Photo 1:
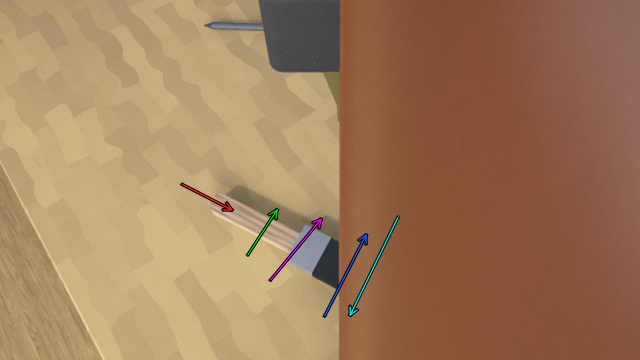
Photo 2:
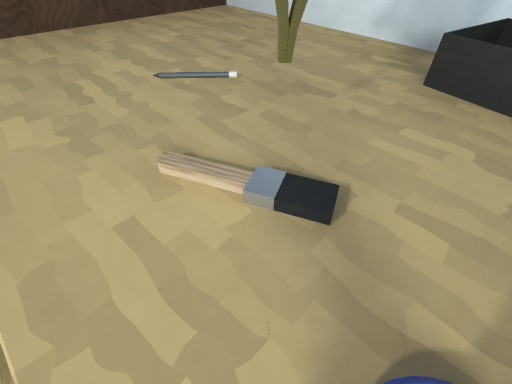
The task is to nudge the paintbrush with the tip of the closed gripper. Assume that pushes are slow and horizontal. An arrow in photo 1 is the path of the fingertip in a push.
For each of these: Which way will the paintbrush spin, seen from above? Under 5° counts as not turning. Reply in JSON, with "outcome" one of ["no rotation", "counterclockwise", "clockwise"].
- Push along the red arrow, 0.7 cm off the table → {"outcome": "no rotation"}
